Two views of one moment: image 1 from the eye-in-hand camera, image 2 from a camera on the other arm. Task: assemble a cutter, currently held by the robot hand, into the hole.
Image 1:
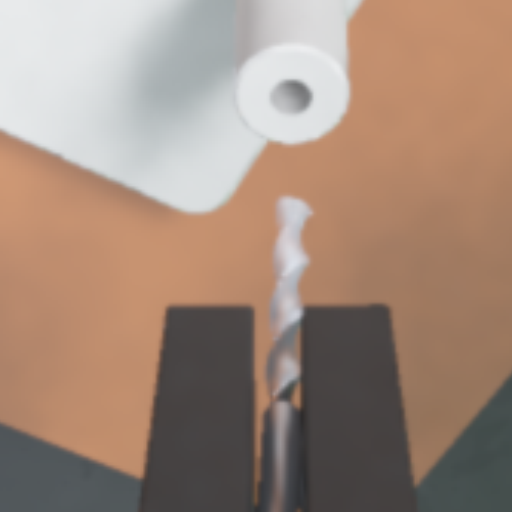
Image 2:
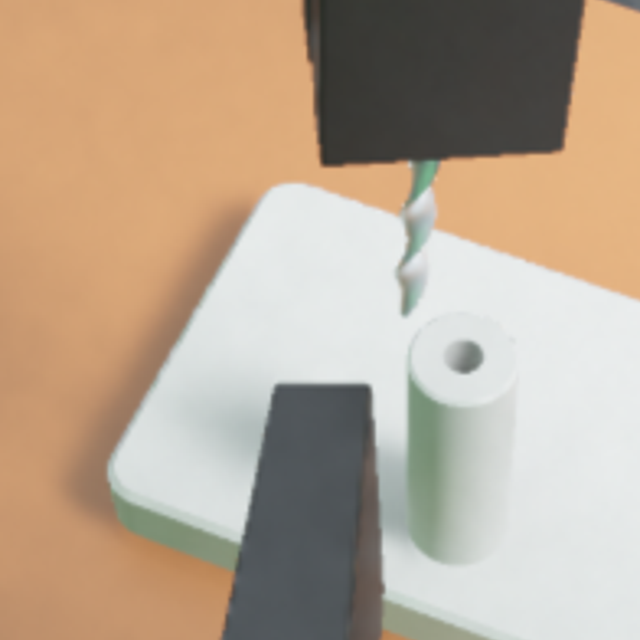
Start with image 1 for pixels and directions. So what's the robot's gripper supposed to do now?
Tilt the cutter's rear end 4 degrees further from the camera, pivoting on its leading end. Move the cutter 5.3 mm nearer to the camera. Then push it straight in.
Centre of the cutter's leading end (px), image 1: (293, 205)
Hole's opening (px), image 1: (291, 97)
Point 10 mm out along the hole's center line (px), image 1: (291, 161)
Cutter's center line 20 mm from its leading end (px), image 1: (286, 337)
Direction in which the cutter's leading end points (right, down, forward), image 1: [0.04, -0.63, 0.77]
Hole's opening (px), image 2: (463, 356)
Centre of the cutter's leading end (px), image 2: (407, 304)
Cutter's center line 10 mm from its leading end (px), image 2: (414, 232)
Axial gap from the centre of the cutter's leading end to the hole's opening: 9.3 mm
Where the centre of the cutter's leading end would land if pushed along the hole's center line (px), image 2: (407, 363)
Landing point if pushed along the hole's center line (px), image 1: (293, 145)

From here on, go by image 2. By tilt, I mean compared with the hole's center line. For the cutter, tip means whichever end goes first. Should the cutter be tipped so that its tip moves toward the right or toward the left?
Its tip should move toward the right.

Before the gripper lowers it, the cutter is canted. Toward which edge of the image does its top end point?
Right
